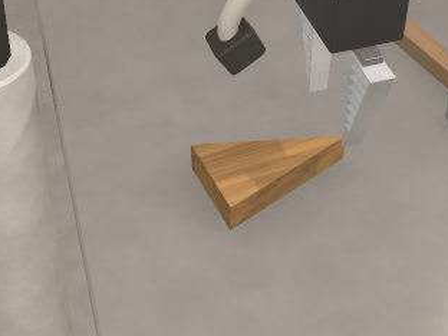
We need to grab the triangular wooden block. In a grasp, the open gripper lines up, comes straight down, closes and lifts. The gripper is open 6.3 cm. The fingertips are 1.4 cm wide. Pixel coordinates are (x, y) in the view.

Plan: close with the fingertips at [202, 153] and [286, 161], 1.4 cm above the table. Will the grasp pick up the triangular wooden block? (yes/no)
no
